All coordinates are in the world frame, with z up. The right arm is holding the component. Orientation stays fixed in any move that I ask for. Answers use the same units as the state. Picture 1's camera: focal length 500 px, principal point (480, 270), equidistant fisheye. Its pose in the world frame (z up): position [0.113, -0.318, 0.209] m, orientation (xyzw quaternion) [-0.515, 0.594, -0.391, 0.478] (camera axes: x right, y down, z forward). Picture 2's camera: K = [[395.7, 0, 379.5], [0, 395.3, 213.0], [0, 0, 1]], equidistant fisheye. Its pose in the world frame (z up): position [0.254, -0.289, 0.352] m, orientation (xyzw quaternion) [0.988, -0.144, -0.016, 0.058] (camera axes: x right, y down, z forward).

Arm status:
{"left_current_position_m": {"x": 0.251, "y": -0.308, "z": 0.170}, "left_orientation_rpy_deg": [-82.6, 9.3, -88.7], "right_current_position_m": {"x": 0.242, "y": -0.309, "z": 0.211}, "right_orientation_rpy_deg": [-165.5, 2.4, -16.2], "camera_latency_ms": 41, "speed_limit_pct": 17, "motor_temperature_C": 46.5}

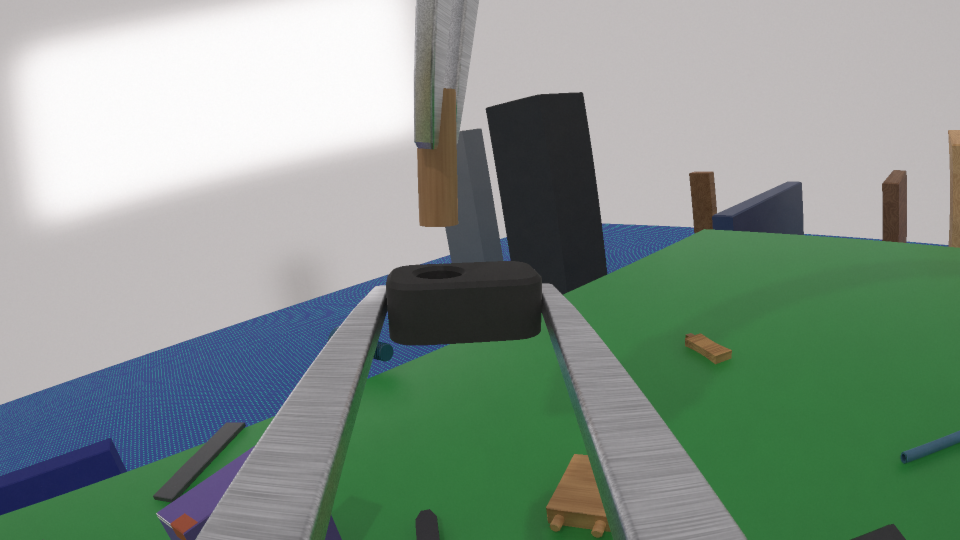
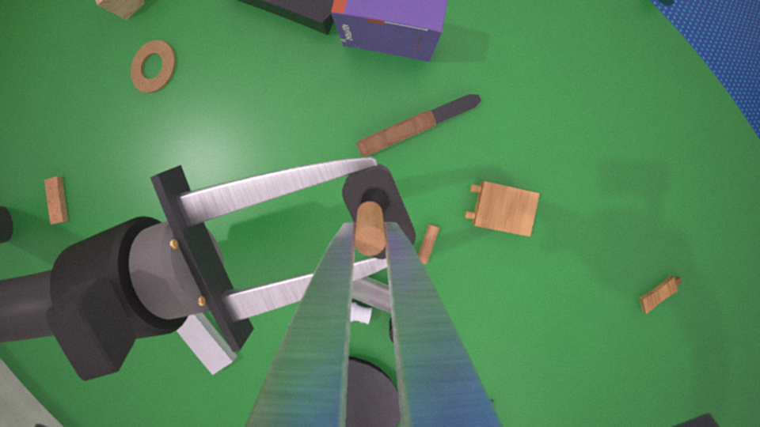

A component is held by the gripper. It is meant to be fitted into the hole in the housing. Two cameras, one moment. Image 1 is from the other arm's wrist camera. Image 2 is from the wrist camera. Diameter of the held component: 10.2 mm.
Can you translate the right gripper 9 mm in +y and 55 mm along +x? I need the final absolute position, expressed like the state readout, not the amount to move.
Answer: {"x": 0.297, "y": -0.300, "z": 0.211}
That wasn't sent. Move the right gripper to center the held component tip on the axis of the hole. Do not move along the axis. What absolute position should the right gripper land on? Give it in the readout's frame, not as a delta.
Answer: {"x": 0.245, "y": -0.308, "z": 0.211}
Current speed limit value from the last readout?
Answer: 17%
